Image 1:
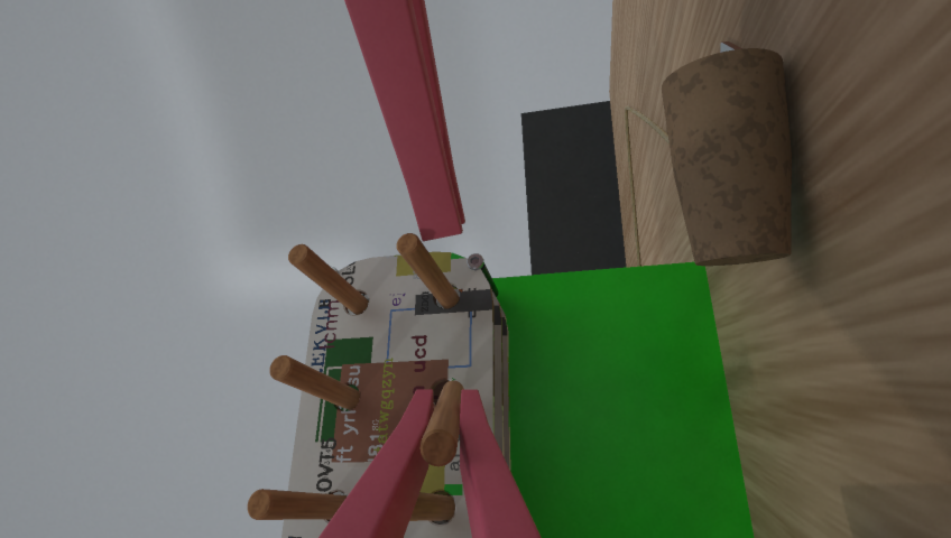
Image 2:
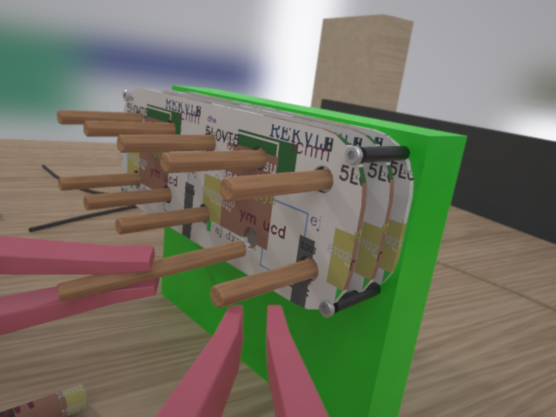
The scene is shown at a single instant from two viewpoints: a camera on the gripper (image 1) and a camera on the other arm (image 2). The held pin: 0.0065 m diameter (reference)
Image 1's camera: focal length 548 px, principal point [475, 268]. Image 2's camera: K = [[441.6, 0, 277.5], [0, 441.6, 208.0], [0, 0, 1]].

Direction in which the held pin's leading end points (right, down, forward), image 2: [0.92, -0.20, 0.33]
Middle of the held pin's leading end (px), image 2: [243, 248]
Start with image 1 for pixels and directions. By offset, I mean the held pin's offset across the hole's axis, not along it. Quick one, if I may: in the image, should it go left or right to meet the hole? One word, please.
left
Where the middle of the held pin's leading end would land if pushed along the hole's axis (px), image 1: [455, 393]
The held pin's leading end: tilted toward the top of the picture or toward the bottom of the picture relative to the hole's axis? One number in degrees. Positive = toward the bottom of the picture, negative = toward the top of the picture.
-20
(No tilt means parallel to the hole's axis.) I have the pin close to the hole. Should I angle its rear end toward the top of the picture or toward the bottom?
Top
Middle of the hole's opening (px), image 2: [249, 238]
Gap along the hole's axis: 2.4 mm
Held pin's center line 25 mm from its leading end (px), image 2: [179, 263]
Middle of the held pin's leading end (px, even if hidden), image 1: [453, 391]
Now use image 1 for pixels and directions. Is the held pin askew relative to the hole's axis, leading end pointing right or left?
Left
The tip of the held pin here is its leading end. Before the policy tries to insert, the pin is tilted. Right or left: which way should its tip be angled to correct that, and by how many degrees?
Right, 12 degrees
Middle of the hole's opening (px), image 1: [443, 393]
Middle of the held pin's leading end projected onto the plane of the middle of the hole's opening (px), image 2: [248, 246]
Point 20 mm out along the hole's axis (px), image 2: [206, 246]
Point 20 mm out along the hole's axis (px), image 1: [423, 378]
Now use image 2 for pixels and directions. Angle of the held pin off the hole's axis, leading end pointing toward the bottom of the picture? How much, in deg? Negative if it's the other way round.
-1
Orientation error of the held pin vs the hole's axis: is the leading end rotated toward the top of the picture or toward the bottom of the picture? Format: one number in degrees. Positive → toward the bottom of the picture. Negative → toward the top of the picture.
-1
